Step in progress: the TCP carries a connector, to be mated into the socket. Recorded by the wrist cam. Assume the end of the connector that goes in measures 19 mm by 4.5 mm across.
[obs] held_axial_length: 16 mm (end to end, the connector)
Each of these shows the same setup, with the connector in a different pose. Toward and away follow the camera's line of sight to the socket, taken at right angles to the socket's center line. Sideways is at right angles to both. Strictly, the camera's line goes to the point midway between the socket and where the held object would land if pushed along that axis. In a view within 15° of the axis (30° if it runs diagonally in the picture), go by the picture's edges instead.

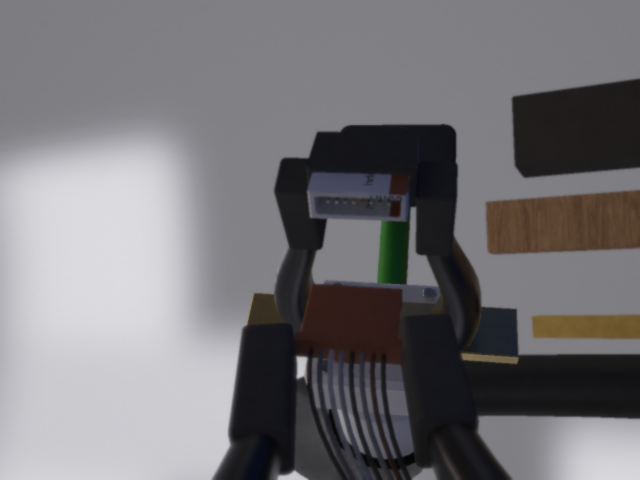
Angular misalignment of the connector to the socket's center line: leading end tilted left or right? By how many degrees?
0°
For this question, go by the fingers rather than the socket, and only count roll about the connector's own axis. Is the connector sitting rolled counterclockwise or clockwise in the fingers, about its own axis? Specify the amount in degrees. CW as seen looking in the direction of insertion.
0°
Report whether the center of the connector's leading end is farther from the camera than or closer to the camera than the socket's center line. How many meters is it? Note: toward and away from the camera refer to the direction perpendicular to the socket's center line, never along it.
0.0066 m farther
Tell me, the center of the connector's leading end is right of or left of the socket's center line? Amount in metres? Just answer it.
0.0033 m right
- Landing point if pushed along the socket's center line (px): [367, 231]
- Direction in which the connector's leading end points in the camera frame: [0.16, -0.64, 0.75]

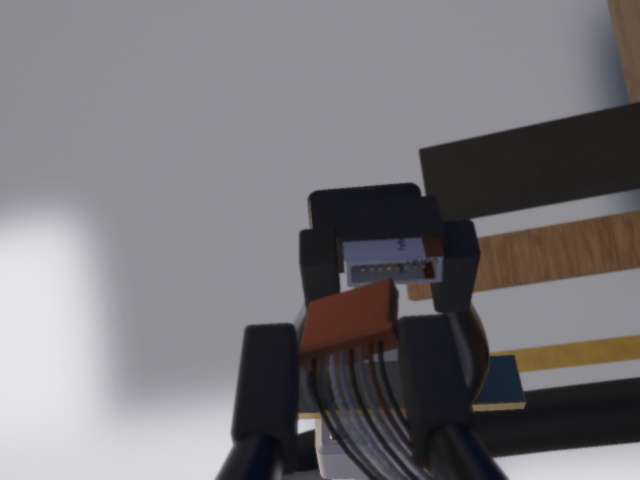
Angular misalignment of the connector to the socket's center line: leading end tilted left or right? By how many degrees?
7° right
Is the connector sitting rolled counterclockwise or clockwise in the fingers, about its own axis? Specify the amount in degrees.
23° counterclockwise
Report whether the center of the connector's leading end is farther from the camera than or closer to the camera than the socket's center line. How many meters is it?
0.0047 m closer
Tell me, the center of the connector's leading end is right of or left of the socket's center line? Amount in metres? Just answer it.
0.0094 m left
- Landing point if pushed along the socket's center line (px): [351, 260]
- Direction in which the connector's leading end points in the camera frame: [0.12, -0.58, 0.81]

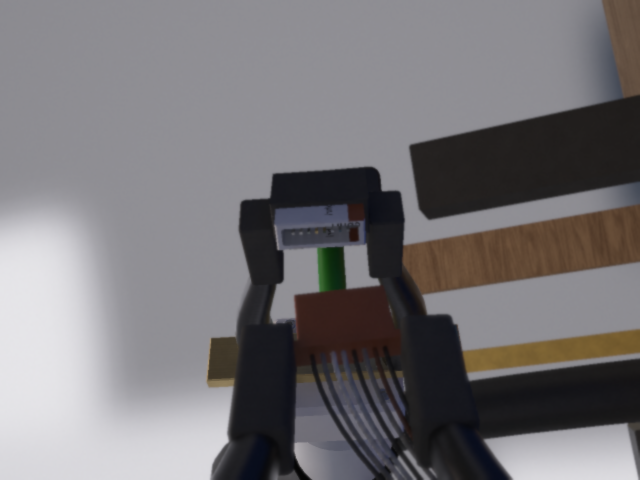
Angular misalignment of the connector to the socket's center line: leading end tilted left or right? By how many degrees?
4° left
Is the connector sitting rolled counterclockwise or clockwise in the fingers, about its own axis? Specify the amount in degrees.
0°
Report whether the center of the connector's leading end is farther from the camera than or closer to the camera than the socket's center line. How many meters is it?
0.0043 m closer
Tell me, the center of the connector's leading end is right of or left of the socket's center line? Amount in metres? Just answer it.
0.0038 m right
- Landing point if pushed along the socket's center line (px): [335, 220]
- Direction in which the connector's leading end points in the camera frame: [-0.09, -0.57, 0.81]

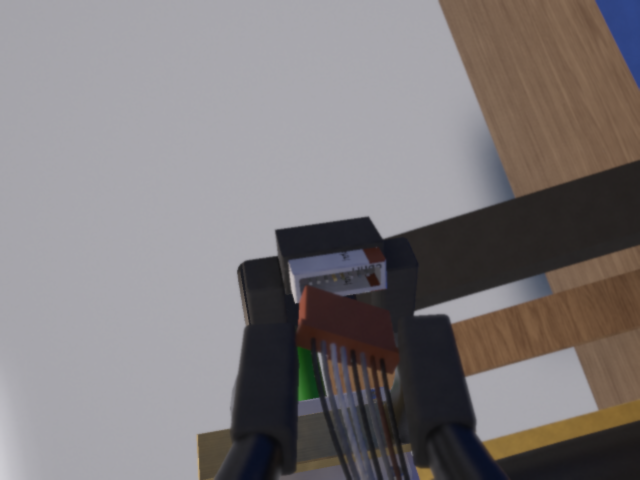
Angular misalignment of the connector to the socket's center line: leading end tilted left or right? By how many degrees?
9° right
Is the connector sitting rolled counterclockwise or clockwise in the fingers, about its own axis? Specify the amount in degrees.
24° clockwise
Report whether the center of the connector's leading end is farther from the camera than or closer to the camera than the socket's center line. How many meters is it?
0.0034 m closer
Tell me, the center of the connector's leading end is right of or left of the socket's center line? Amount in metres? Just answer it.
0.0012 m left
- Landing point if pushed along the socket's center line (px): [331, 272]
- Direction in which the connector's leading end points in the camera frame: [0.00, -0.43, 0.90]

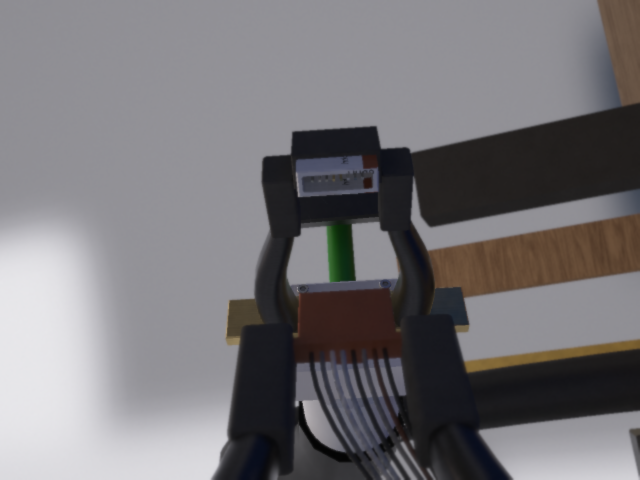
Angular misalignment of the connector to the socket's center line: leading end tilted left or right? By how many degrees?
0°
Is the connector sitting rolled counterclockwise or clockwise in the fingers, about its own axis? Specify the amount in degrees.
0°
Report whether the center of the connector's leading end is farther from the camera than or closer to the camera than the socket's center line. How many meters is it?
0.0000 m
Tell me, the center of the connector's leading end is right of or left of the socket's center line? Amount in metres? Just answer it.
0.0000 m
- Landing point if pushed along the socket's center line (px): [337, 182]
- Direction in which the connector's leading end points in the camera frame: [-0.01, -0.56, 0.83]

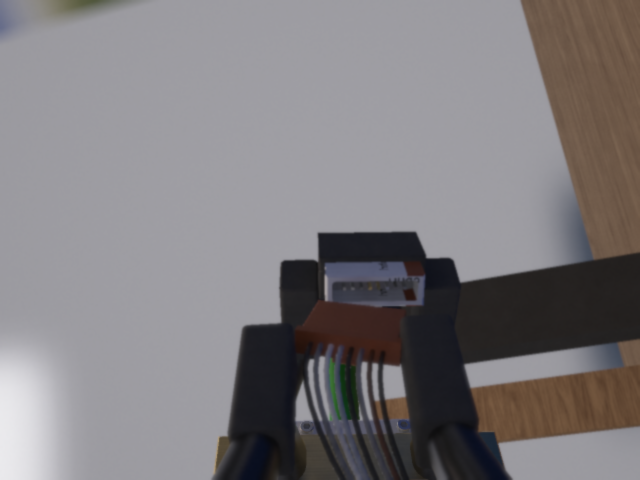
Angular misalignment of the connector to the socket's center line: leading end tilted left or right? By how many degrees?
14° right
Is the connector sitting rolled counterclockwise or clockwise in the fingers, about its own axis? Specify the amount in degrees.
5° clockwise
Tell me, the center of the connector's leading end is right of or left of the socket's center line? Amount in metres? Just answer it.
0.0039 m left
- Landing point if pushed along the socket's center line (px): [358, 292]
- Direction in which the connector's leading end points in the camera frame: [0.24, -0.30, 0.93]

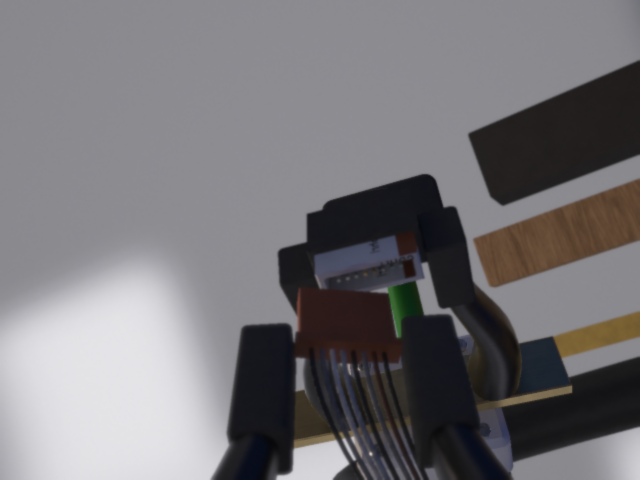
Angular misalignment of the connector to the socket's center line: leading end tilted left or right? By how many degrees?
1° left
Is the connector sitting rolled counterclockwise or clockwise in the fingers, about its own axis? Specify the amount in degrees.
10° clockwise
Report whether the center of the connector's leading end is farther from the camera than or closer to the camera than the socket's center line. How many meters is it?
0.0010 m farther
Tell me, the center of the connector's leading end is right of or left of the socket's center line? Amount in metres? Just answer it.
0.0062 m left
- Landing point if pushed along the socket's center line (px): [342, 283]
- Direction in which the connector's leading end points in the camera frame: [-0.03, -0.57, 0.82]

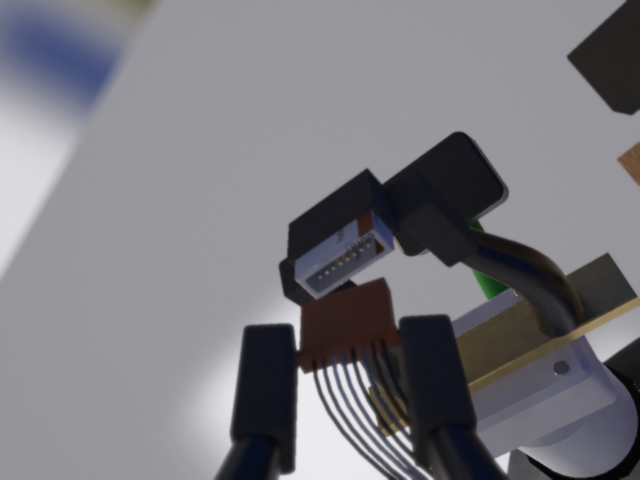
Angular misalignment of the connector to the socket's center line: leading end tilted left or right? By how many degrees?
1° right
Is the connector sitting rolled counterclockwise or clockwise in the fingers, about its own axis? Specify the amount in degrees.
20° counterclockwise
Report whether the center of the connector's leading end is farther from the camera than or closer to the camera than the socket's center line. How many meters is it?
0.0001 m farther
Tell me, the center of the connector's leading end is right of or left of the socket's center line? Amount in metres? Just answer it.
0.0002 m left
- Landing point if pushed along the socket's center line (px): [343, 265]
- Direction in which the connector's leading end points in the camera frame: [0.00, -0.57, 0.82]
